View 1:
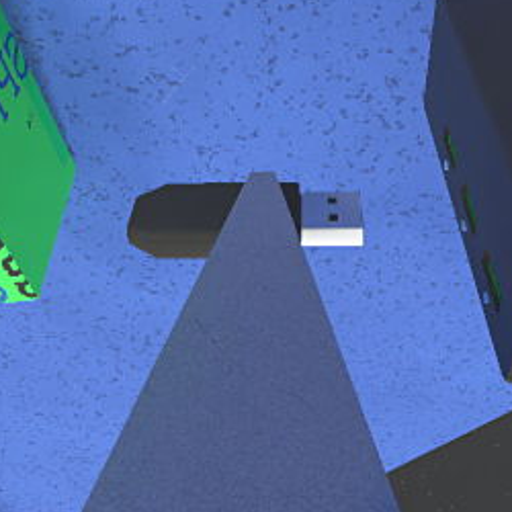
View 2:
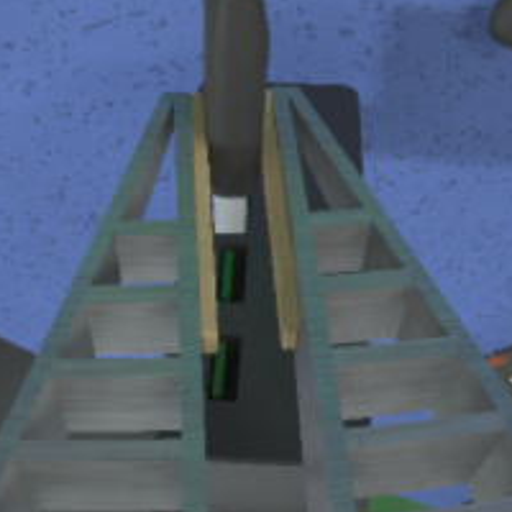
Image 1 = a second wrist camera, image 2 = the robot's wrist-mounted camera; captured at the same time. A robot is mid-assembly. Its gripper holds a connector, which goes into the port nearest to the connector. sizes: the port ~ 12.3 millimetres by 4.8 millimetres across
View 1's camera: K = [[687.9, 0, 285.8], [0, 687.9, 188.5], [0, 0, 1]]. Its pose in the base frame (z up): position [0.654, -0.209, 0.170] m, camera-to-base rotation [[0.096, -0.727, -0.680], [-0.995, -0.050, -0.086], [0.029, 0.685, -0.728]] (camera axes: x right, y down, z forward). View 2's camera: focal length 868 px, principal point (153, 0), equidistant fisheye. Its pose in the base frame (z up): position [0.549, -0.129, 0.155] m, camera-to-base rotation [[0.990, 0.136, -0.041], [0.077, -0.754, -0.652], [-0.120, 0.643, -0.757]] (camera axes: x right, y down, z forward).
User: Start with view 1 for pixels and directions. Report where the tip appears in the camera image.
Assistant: (361, 217)
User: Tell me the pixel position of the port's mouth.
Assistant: (468, 206)
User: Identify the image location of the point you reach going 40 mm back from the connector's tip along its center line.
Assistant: (159, 219)
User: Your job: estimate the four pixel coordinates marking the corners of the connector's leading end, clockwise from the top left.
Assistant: (359, 190), (364, 228), (363, 246), (358, 208)
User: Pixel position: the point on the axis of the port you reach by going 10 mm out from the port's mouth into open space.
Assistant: (417, 209)
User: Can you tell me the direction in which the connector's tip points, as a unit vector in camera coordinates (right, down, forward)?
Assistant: [1.00, -0.01, -0.02]
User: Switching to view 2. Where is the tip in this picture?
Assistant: (227, 202)
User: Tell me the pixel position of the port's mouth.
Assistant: (232, 272)
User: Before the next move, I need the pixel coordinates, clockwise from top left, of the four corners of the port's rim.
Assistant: (221, 242), (248, 243), (244, 303), (215, 301)
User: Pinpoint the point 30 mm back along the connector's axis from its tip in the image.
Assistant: (233, 57)
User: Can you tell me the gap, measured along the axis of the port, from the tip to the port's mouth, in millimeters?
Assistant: 21.2 mm
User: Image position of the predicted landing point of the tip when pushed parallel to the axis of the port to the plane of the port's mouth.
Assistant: (226, 275)
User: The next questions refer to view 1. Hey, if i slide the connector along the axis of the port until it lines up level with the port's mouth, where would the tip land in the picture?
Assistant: (468, 212)
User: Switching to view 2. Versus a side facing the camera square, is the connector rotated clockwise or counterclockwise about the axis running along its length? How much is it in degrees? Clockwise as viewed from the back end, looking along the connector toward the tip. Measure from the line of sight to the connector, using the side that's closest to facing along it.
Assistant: Counterclockwise, 5°
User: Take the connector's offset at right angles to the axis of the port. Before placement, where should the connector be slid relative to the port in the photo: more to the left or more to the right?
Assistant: It should be slid more to the right.
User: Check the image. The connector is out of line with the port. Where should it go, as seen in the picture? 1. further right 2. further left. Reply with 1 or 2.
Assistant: 1
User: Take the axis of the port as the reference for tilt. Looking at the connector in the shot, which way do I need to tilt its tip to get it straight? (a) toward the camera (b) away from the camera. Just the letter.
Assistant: b
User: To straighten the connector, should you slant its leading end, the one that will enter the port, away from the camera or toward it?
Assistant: away
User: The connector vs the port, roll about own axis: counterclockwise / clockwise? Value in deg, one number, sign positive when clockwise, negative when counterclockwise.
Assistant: -7
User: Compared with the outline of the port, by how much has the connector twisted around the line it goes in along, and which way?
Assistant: Anticlockwise, 7°.
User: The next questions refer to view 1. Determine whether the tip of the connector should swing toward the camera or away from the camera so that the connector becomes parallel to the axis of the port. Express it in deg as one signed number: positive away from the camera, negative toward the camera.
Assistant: +1
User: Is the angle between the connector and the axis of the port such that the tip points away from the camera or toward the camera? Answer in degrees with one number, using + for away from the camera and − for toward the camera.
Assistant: -1
